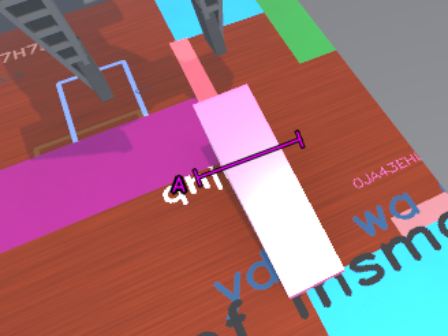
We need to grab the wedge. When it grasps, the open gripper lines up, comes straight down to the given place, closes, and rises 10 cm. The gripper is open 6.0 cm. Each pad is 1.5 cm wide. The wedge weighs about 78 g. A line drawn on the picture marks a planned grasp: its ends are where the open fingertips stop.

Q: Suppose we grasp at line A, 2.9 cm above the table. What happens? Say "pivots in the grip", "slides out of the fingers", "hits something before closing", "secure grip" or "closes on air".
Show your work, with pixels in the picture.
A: Open fingertips: (197, 177) and (299, 139)
Way in: clear.
The fingers overlap it by 0.4 cm from their tips.
Width at the pads: 3.2 cm
Once gripped, the pads press on it about 5° from head-on.
Weight: about 78 g
Center of mass: (258, 173), 0.4 cm horizontally from the middle of where it's gripped
The pads can hold that.
Answer: secure grip
